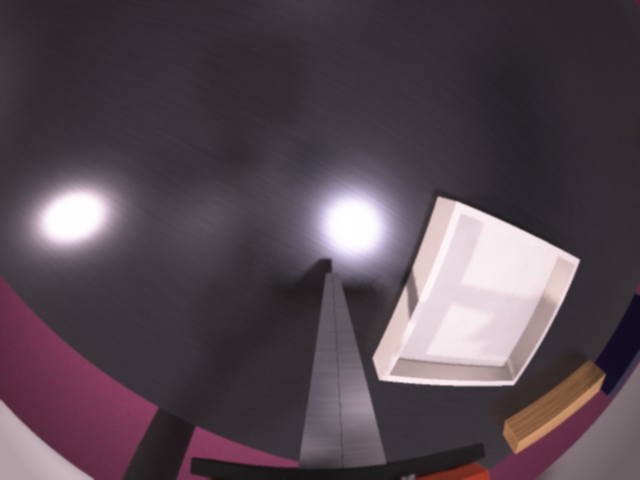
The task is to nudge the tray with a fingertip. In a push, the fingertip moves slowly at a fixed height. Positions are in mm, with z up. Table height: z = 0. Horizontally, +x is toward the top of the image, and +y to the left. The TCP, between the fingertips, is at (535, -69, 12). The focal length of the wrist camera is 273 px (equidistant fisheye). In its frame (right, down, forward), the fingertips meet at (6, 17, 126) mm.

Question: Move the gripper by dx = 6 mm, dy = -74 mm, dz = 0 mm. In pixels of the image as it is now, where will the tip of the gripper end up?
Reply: (472, 259)

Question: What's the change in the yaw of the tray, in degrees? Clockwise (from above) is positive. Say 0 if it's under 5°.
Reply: 14
